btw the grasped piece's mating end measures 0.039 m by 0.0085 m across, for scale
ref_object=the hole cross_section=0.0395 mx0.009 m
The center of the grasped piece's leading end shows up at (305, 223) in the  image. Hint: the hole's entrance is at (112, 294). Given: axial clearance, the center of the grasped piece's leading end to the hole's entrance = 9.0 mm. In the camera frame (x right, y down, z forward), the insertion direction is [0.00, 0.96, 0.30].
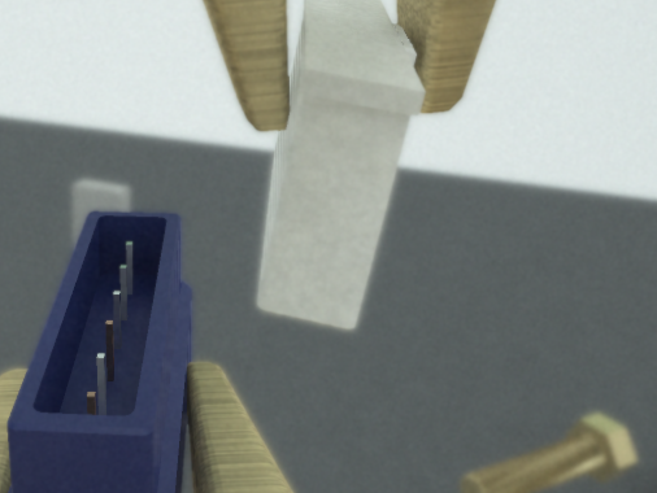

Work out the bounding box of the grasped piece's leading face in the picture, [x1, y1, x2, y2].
[254, 151, 355, 334]

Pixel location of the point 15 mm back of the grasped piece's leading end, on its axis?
(336, 89)

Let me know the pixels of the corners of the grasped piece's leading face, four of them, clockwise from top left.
(273, 151), (339, 164), (355, 334), (254, 311)

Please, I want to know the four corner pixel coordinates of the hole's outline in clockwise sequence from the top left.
(99, 215), (167, 217), (133, 416), (30, 412)

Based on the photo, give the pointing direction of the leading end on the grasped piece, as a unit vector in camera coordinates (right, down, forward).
[-0.16, 0.94, 0.30]

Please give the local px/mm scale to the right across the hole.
9.1

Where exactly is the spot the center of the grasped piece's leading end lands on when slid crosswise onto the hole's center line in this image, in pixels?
(110, 220)

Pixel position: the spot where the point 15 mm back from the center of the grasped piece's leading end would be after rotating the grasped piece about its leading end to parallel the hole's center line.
(312, 86)

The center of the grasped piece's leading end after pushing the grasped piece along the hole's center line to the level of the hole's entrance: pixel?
(302, 298)

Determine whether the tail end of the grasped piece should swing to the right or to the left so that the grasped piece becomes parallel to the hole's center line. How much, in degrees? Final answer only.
left, 9 degrees

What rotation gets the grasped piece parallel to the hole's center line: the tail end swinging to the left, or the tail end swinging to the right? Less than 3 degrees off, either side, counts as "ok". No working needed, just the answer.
left

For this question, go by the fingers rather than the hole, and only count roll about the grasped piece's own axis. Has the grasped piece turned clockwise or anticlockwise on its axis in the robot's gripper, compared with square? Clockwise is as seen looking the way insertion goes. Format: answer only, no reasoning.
clockwise

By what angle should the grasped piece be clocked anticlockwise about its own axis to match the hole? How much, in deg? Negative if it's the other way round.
5

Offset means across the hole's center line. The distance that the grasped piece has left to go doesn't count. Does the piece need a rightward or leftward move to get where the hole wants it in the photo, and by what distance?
Leftward, 20.6 mm

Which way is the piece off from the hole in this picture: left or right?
right

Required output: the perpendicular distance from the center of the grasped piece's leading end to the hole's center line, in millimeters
20.6 mm
